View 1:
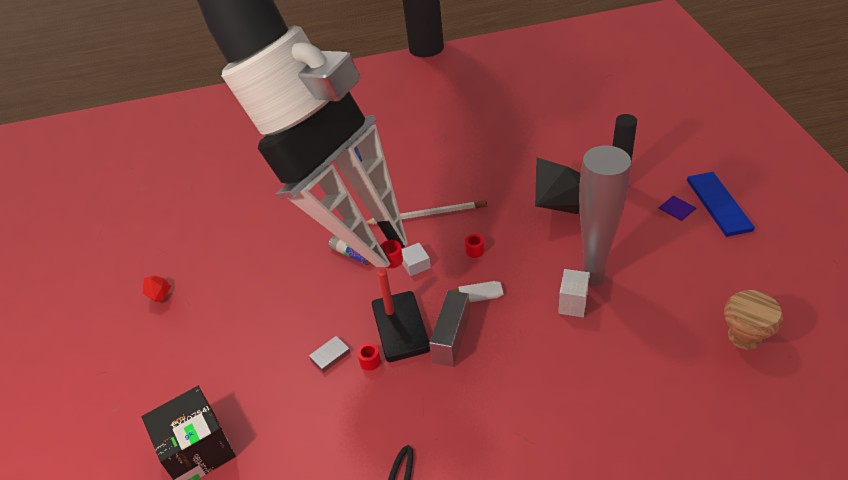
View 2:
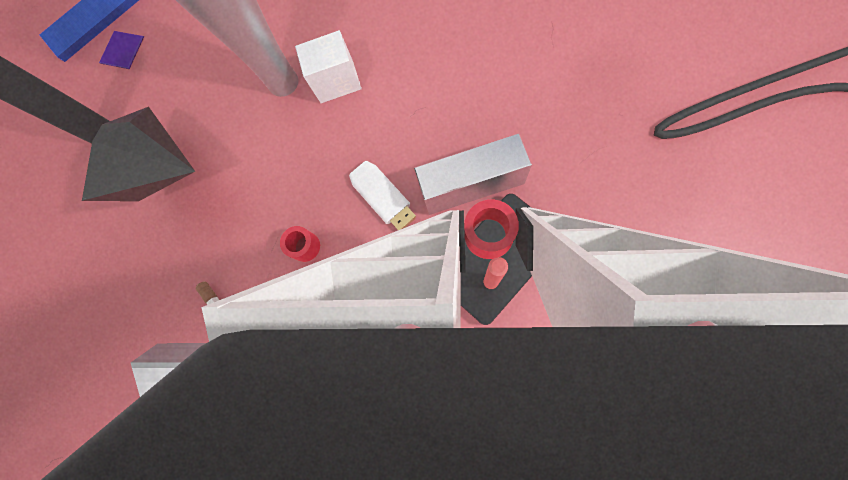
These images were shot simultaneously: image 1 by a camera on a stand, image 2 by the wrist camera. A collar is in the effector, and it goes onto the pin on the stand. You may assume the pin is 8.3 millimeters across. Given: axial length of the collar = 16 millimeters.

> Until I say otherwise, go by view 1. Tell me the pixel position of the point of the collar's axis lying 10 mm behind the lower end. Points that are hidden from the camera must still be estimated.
[390, 252]
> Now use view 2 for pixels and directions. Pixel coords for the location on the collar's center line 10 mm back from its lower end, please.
[490, 229]
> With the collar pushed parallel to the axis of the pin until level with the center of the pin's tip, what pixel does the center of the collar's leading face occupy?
[487, 243]
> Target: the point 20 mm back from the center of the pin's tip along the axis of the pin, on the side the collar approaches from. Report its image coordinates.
[502, 258]
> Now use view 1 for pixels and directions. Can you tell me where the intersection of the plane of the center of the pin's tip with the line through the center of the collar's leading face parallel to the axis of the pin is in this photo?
[394, 272]
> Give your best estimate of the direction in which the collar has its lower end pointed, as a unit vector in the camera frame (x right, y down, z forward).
[0.09, 0.70, 0.71]
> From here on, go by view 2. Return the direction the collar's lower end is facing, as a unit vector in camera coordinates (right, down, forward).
[0.11, 0.22, 0.97]
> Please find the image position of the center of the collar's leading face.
[488, 235]
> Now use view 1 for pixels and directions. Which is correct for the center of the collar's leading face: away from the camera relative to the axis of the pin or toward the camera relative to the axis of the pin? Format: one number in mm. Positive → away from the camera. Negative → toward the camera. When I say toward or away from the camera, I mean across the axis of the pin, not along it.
-3.8
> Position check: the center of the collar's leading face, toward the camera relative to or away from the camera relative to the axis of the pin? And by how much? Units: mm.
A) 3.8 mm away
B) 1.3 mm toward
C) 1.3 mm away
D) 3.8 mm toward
D
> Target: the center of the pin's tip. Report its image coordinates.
[382, 271]
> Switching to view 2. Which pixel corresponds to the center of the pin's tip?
[498, 266]
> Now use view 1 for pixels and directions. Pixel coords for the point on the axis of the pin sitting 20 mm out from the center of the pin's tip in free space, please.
[379, 255]
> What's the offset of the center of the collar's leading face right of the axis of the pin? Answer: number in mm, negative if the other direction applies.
+10.6
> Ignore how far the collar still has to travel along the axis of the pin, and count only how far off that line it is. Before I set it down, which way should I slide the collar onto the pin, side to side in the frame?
Left
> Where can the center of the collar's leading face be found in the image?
[392, 260]
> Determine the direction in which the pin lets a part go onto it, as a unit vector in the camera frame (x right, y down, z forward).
[0.09, 0.70, 0.71]
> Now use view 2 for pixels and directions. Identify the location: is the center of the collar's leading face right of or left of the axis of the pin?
Left
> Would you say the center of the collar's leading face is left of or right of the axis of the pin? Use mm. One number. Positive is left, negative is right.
+4.5
